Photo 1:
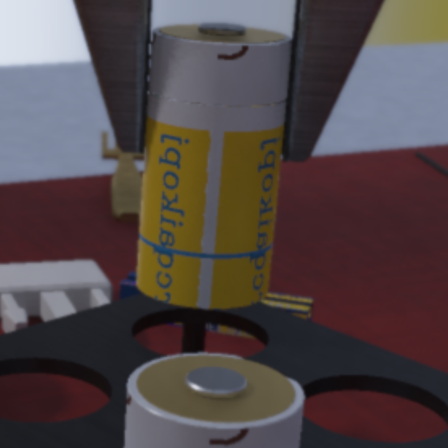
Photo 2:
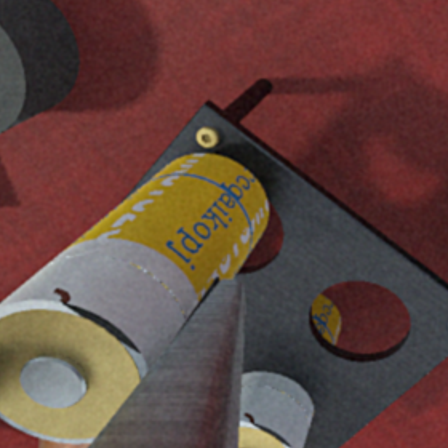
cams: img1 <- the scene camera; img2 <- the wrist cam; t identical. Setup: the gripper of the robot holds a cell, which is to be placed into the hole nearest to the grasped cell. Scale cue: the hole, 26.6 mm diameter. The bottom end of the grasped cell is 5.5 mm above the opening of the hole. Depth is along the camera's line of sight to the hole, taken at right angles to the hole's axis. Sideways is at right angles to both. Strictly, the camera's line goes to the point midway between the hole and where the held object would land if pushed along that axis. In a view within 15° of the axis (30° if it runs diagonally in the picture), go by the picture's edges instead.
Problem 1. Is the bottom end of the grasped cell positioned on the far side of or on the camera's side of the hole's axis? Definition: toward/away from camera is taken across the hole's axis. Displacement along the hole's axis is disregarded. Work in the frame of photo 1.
Far side
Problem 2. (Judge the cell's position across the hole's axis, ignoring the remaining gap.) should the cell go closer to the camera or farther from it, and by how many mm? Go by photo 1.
closer to the camera, 10.1 mm
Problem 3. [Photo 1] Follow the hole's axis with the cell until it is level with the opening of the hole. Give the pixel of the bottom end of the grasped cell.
(199,314)
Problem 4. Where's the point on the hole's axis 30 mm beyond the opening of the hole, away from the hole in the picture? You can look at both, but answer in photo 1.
(210,182)
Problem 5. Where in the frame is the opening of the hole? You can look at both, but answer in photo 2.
(228,229)
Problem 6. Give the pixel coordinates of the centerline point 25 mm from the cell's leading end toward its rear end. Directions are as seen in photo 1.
(211,164)
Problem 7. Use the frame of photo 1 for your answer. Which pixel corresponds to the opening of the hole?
(199,333)
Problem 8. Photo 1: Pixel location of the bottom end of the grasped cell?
(201,288)
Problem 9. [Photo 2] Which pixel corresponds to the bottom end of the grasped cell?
(211,205)
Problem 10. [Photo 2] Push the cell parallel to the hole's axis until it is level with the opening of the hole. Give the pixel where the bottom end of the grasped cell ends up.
(222,192)
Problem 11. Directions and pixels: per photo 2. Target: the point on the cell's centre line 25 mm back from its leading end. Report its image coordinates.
(152,271)
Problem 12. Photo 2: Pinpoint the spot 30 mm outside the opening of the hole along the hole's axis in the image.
(163,317)
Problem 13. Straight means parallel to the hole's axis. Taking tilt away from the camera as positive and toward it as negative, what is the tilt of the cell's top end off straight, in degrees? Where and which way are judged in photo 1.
+1.8°
